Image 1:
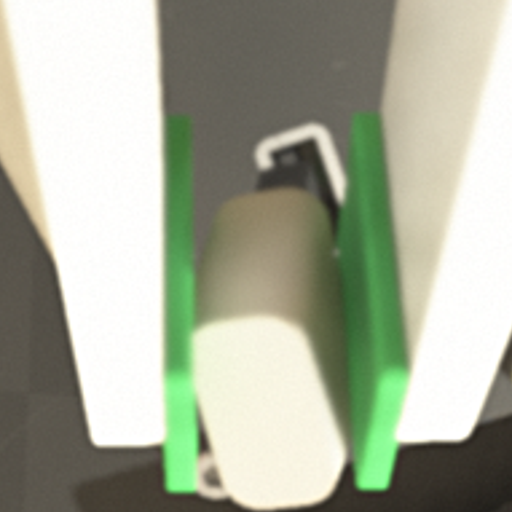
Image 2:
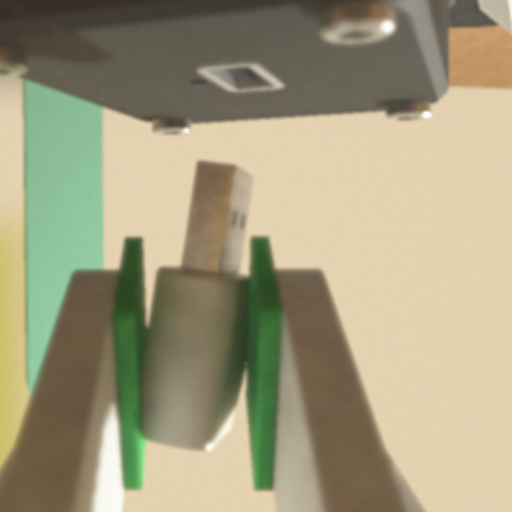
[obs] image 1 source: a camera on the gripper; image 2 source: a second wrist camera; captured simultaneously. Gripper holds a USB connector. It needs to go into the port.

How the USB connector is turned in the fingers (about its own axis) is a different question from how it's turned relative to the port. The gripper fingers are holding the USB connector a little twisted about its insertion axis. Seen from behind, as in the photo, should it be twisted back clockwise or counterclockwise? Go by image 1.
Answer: Clockwise

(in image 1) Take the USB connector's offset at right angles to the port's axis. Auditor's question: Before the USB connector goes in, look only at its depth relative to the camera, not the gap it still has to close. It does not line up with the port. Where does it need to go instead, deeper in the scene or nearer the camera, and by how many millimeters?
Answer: Deeper in the scene, 3 mm

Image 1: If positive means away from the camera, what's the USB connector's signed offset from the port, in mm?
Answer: -3 mm

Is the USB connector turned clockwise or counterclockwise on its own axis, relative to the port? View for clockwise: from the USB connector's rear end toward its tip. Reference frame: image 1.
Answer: Clockwise

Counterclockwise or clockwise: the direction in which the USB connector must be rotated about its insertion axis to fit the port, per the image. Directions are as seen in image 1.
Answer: counterclockwise

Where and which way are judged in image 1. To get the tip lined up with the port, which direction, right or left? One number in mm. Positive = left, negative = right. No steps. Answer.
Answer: -1
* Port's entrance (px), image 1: (311, 198)
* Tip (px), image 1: (300, 223)
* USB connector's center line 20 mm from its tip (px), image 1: (277, 337)
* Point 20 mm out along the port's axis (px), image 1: (329, 297)
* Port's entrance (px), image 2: (242, 78)
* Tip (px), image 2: (227, 168)
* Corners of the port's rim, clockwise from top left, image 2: (205, 69), (248, 65), (276, 86), (237, 89)
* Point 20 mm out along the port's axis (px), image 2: (243, 248)
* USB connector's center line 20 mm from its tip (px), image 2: (200, 339)
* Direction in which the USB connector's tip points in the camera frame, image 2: [0.15, -0.99, -0.04]
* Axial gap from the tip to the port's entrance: 11 mm
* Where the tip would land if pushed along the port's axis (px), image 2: (226, 74)
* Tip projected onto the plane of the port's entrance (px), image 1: (292, 174)

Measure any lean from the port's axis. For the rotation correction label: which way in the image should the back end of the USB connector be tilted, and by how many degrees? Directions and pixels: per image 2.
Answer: Right, 9°

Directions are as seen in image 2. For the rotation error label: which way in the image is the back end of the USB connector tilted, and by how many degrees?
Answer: Left, 9°
